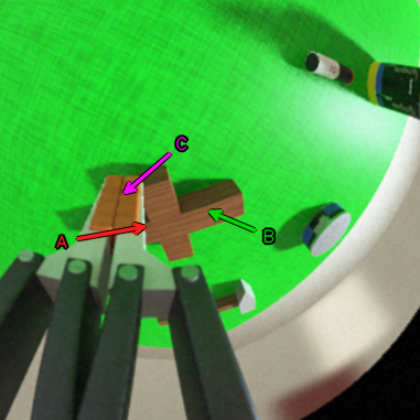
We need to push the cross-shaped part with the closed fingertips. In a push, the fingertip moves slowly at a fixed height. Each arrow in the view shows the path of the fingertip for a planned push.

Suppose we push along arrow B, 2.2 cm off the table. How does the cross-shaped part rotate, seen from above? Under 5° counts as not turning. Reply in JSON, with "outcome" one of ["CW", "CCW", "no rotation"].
{"outcome": "CCW"}
